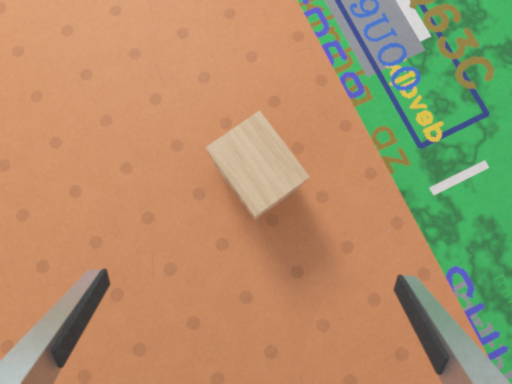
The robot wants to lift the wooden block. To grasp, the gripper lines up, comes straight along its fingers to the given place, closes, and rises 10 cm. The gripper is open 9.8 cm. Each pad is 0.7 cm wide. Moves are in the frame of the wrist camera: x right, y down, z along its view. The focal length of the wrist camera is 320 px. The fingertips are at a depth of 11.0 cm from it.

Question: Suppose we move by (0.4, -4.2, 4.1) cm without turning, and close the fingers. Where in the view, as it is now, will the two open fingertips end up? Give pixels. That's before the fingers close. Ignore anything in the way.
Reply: (157, 163) and (365, 167)

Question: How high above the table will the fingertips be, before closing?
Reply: 2.7 cm

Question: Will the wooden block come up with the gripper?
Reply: Yes

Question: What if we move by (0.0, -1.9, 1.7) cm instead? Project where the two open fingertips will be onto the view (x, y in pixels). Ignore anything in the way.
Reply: (128, 217) and (376, 222)

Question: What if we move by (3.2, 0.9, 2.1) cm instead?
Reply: (210, 285) and (449, 289)
